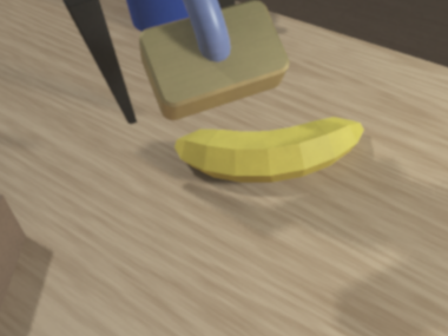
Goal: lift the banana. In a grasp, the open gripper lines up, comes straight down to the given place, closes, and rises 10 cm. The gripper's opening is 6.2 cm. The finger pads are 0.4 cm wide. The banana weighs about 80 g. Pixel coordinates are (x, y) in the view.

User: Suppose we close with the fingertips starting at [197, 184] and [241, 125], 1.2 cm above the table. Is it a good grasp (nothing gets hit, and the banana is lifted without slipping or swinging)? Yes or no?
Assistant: Yes
